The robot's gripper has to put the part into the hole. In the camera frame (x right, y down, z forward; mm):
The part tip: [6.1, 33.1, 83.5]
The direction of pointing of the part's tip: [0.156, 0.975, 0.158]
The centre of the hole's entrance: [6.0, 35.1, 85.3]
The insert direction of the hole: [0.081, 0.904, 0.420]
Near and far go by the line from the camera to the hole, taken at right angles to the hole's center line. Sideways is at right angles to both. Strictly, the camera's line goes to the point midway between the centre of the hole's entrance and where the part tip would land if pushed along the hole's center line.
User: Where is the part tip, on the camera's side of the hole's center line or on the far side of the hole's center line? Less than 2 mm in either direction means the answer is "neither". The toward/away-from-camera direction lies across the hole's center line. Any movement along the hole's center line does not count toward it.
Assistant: neither

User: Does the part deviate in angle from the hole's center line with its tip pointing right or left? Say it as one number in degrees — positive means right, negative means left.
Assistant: +5

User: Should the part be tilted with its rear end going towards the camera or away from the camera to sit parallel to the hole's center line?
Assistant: Towards
